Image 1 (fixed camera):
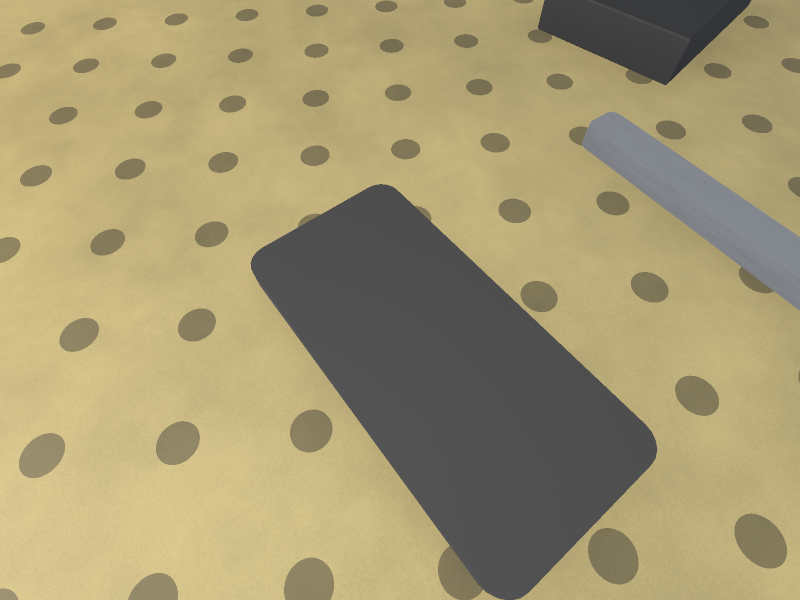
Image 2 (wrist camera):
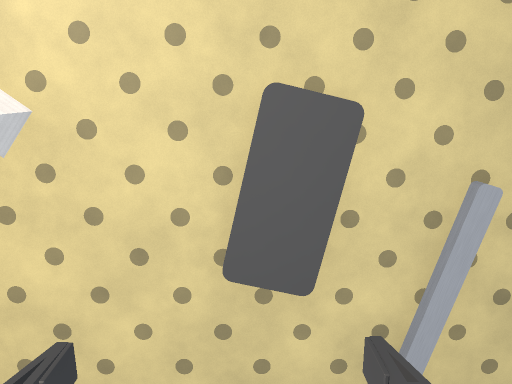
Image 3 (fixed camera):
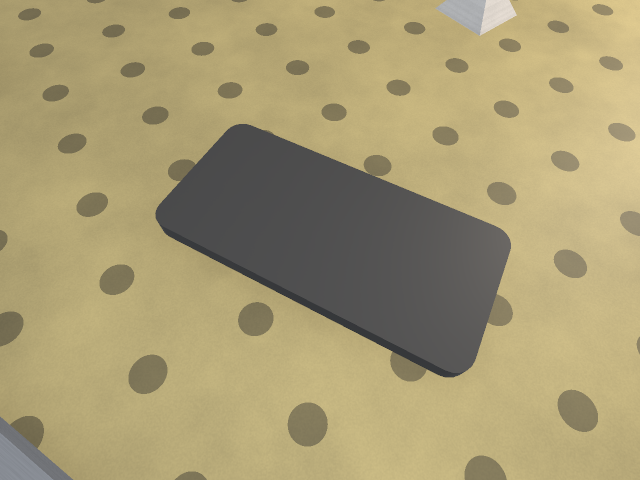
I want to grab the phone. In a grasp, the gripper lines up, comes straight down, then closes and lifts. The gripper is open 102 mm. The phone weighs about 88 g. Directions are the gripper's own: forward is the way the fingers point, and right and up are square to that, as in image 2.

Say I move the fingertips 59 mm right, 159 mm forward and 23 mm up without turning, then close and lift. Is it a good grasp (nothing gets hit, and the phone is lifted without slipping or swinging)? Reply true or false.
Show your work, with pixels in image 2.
Open fingertips: (245, 194) and (378, 192)
Their height above the table: 7 mm
Way in: a finger hits the phone at (244, 185).
Answer: false

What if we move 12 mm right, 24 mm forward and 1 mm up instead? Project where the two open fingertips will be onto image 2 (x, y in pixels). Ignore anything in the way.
(131, 319) and (375, 314)

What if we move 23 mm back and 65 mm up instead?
(5, 197) and (403, 193)

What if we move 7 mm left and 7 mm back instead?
(44, 375) and (349, 368)
